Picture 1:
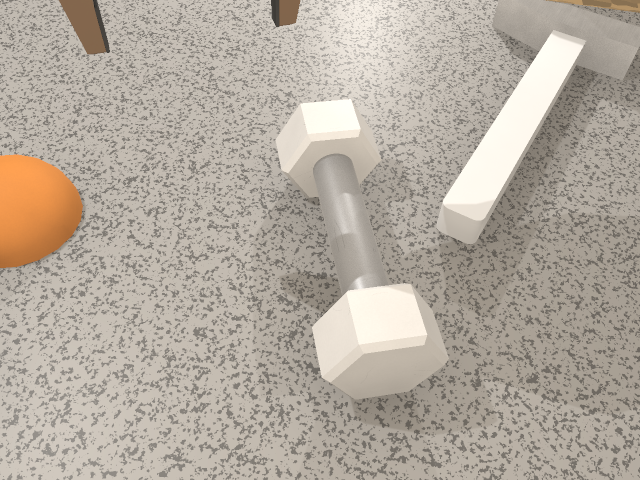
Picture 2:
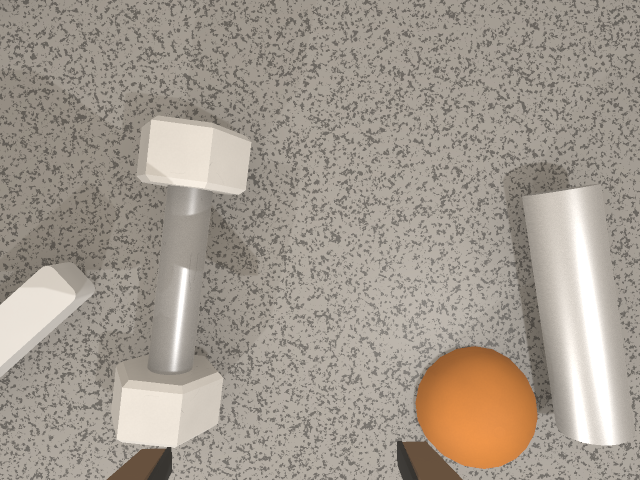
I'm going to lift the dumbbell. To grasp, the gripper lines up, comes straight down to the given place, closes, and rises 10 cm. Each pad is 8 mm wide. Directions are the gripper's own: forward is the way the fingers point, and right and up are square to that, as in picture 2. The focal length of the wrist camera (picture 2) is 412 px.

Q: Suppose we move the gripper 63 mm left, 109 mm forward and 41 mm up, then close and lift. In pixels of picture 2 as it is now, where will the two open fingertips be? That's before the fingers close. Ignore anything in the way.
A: [120, 278] and [244, 276]

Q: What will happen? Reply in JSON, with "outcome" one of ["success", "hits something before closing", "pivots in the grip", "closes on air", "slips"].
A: {"outcome": "success"}

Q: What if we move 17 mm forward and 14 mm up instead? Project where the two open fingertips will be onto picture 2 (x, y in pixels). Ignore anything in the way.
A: [187, 391] and [386, 387]

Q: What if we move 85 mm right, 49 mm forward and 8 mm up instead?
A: [408, 369] and [566, 365]
